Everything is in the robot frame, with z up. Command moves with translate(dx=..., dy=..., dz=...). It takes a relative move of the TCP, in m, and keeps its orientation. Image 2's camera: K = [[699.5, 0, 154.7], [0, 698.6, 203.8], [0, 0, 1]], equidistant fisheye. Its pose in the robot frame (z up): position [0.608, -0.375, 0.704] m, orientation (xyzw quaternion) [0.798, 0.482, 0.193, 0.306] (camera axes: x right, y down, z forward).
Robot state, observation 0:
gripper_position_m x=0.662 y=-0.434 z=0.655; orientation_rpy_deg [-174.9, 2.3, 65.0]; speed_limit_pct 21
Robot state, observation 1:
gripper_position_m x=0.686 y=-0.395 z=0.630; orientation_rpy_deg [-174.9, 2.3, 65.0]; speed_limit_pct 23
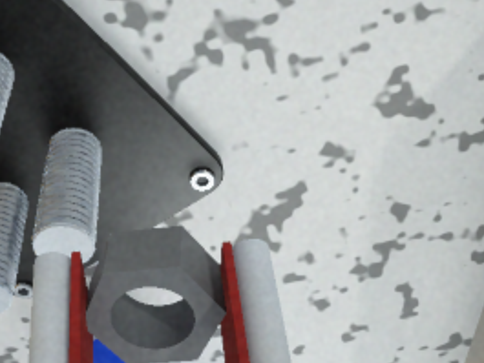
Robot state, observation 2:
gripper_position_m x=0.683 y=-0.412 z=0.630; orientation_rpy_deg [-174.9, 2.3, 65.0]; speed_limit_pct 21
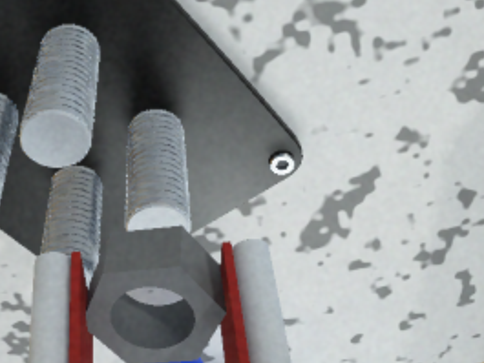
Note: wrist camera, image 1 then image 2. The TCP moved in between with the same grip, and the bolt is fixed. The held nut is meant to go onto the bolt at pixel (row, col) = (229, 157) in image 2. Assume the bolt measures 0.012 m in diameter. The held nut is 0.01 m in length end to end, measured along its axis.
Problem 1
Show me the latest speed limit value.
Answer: 21%
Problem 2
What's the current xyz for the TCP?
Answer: x=0.683 y=-0.412 z=0.630
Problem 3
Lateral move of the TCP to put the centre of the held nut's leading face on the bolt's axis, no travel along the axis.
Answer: translate(dx=0.003, dy=-0.001, dz=0.000)
